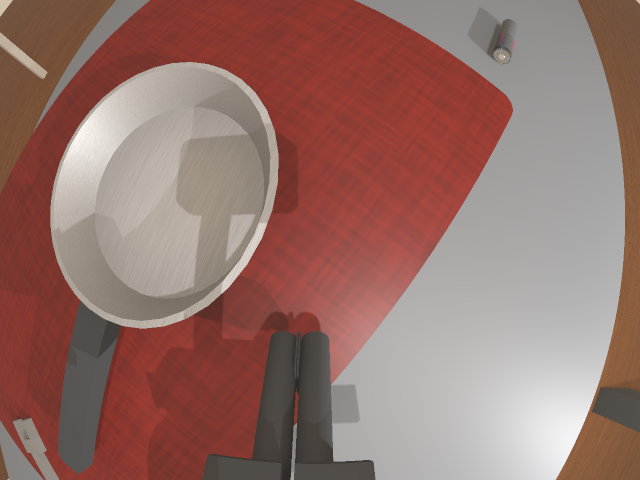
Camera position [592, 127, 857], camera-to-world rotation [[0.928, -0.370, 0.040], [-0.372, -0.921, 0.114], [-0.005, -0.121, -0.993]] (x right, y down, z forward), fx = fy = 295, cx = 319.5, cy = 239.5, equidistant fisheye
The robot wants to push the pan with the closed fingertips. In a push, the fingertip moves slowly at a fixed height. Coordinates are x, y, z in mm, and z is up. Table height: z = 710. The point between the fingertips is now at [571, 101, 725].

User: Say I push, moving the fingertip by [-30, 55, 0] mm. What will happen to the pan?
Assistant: It slides along with almost no turn.
